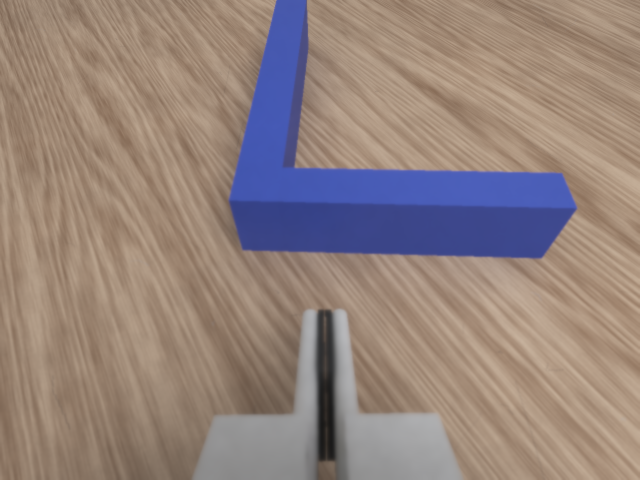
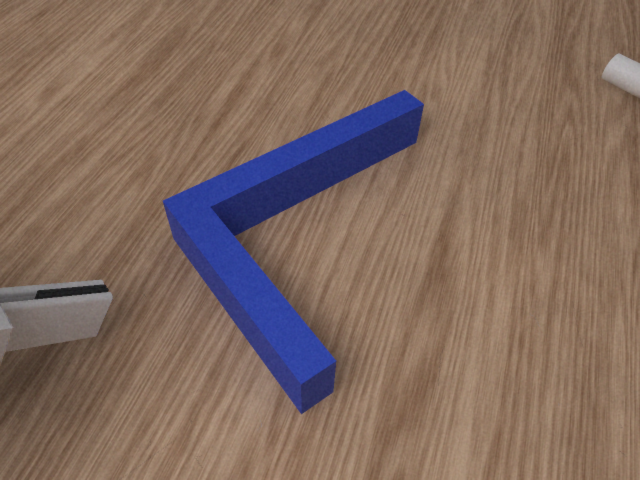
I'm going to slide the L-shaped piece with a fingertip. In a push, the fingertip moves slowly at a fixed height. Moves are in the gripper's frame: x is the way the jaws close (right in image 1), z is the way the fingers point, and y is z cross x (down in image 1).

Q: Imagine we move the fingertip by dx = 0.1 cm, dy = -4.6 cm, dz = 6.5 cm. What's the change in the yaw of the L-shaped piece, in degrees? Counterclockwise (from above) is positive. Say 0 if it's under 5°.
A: 0
